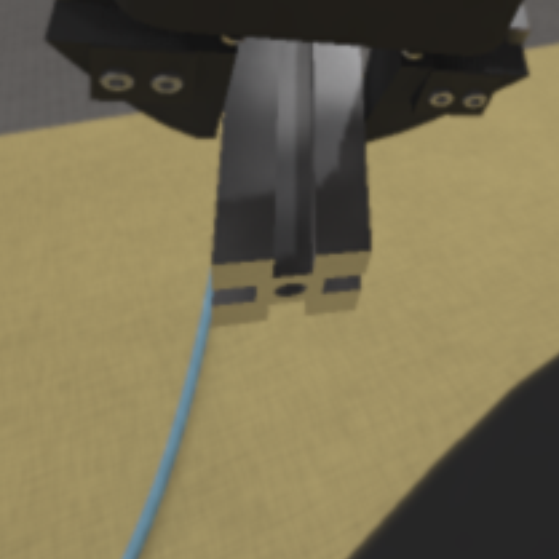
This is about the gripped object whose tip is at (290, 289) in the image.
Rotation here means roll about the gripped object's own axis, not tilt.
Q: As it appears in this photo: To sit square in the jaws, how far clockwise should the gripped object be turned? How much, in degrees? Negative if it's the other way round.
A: 5
